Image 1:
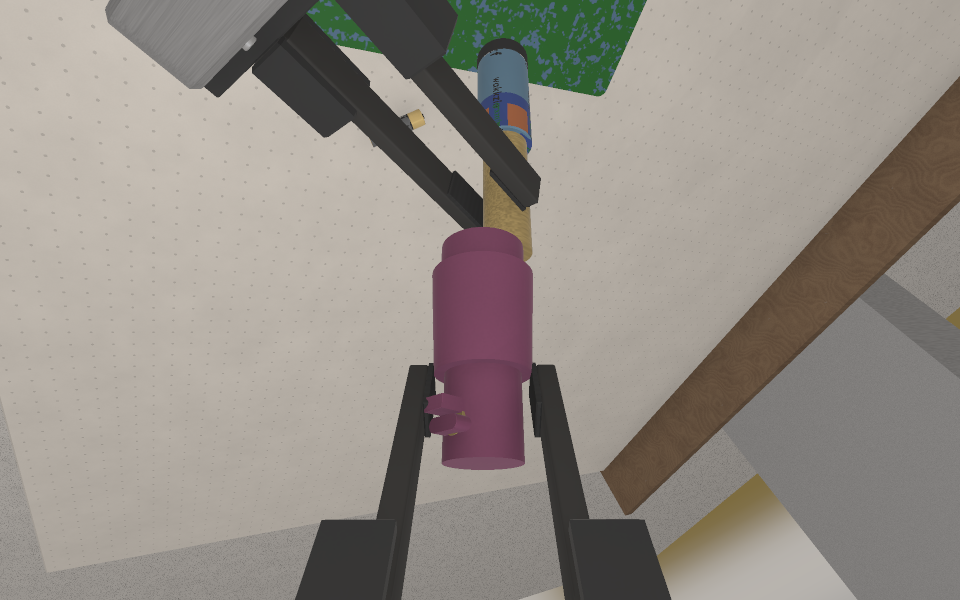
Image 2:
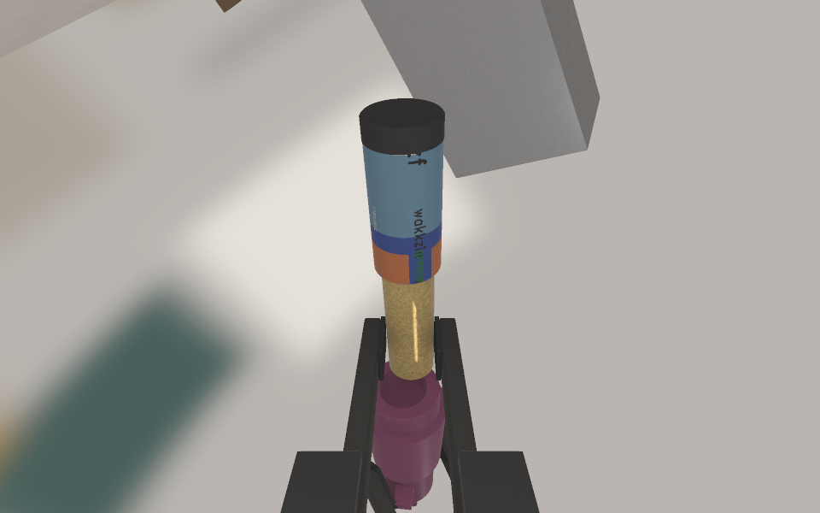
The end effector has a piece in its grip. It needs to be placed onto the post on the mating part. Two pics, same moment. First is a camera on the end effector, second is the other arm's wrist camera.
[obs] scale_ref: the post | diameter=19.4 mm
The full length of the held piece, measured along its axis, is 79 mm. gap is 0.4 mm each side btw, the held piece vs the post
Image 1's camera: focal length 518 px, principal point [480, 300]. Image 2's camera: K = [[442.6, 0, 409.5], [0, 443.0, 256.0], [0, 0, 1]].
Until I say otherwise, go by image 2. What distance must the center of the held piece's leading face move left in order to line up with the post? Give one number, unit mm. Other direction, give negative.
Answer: -4

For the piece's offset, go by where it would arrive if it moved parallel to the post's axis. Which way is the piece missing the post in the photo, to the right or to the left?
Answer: It's missing it to the left.

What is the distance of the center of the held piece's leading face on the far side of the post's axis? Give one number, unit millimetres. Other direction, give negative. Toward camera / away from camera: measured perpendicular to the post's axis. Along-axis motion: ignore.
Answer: -11
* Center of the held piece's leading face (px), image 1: [482, 249]
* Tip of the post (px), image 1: [507, 253]
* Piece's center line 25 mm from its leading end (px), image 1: [482, 308]
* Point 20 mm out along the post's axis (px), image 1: [509, 299]
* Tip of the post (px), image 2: [411, 361]
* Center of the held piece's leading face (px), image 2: [403, 386]
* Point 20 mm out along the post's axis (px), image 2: [412, 389]
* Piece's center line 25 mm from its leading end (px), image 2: [405, 420]
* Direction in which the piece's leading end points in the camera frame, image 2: [-0.03, -0.79, -0.62]
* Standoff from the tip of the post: 2 mm
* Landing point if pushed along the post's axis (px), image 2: [402, 383]
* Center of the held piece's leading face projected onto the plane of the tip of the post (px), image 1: [482, 244]

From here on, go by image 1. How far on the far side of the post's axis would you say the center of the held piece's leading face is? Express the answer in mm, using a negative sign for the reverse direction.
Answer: -7

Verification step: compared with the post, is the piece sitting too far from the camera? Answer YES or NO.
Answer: NO
